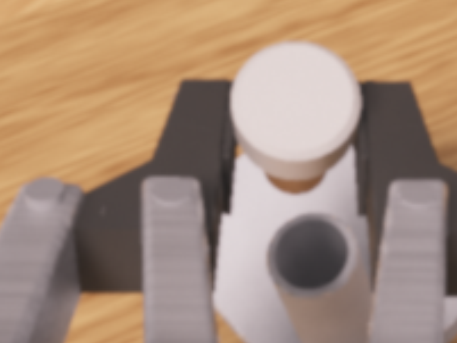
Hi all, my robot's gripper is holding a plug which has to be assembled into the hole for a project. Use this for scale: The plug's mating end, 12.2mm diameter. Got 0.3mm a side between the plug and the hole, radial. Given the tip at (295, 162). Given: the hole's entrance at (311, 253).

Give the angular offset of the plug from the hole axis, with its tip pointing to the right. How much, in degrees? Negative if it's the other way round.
-7

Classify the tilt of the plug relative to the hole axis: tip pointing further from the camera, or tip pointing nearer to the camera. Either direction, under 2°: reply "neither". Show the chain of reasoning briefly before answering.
Tip at (295, 162)
20 mm back along its center line: (295, 113)
If it were straight, that would be at (269, 91)
The difference has a component of 27.1 px nearer to the camera
At about 5.99 px/mm, that's 27.1 / 5.99 = 4.5 mm
Its tail end leans asin(4.5 / 20) = 13° that way, so its tip points further from the camera
Answer: Further

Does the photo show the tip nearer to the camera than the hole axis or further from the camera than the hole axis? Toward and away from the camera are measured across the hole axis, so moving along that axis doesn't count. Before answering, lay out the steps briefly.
Tip at (295, 162), hole at (311, 253)
Gap along the axis ≈ 23.3 mm
Pushed straight in, it lands at (319, 230)
Its miss has a component of 18.5 px further from the camera
Scale that way ≈ 5.4 px/mm
Offset = 18.5 / 5.4 = 3.4 mm
Answer: Further

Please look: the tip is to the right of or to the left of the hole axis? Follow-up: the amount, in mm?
Right, 2.7 mm

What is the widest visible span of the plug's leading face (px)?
67 px

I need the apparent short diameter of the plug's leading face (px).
63 px

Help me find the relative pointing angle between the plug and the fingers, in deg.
56°

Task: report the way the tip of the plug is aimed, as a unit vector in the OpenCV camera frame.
[-0.01, 0.48, 0.88]

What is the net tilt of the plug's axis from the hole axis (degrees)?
15°
